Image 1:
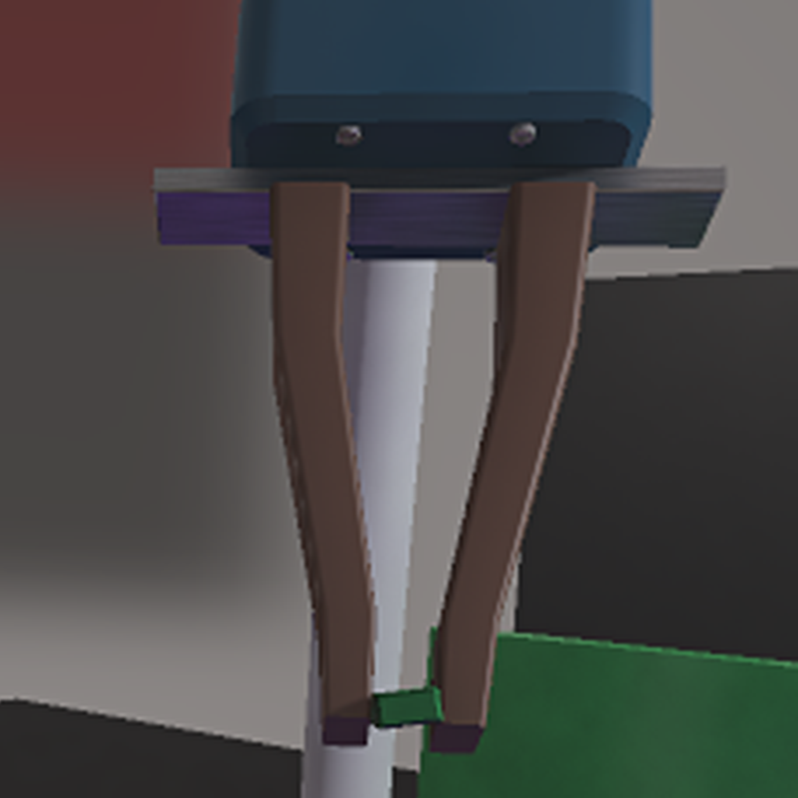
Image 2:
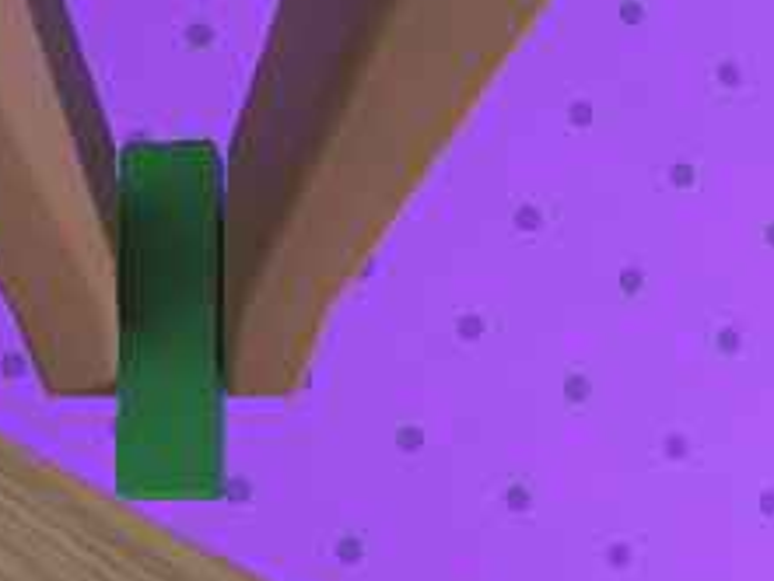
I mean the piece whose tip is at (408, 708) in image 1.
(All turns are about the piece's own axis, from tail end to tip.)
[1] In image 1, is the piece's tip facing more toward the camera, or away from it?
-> toward
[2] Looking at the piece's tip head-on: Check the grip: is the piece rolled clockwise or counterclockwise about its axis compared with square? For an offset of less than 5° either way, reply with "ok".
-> counterclockwise
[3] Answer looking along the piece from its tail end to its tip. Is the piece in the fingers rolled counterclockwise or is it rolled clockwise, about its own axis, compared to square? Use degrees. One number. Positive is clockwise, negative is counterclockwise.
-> 12
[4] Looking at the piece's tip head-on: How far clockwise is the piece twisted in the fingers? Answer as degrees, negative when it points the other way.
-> -12
